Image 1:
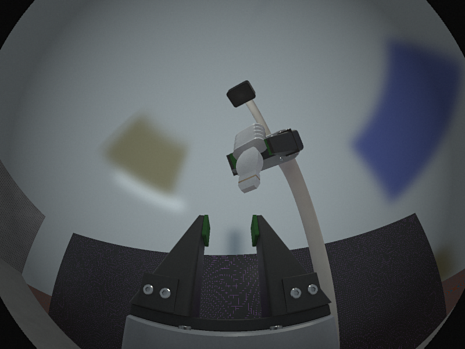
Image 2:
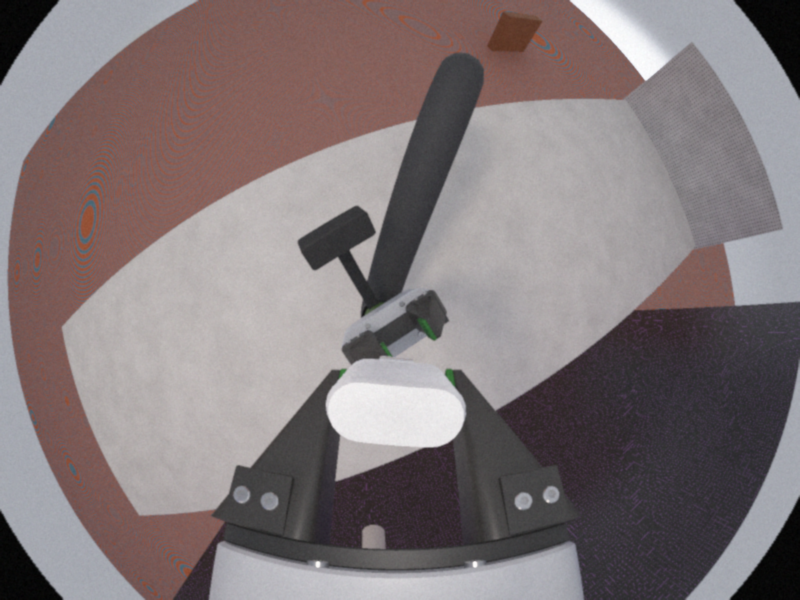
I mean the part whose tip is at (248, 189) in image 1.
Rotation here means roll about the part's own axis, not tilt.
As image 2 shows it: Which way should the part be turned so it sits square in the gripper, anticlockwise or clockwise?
Anticlockwise
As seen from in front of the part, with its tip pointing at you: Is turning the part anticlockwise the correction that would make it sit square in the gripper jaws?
No
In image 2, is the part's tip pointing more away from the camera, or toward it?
Away
